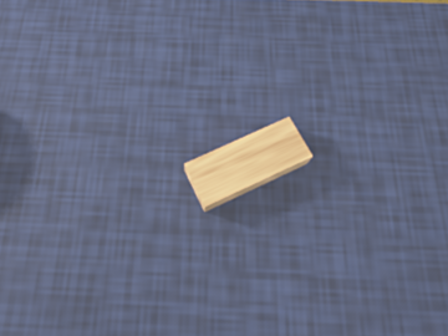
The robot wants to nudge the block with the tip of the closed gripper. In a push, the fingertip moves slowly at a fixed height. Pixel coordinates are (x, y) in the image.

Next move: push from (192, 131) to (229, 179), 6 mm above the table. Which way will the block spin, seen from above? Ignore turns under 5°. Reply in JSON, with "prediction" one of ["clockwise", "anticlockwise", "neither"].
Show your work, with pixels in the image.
In the image, it goes mostly down.
The center of mass is at (247, 163).
The push's line passes left of the center of mass.
Pushing down, left of the center of mass, turns it counterclockwise.
Answer: {"prediction": "anticlockwise"}
